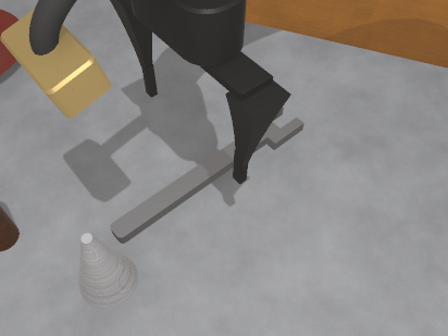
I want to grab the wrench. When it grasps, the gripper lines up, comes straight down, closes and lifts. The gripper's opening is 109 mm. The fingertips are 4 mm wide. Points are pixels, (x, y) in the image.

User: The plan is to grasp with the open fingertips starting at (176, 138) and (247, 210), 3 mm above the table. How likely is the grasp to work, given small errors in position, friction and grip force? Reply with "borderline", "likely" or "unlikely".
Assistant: likely
